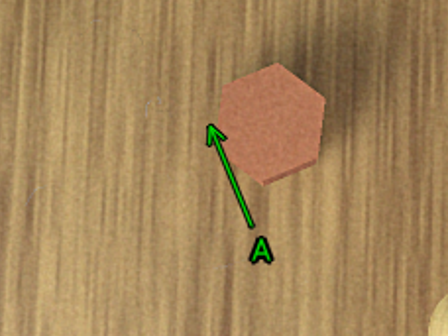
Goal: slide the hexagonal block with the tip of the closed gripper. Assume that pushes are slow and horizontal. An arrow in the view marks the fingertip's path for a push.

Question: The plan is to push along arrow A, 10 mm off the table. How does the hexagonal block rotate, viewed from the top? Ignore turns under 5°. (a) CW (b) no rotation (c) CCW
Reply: a
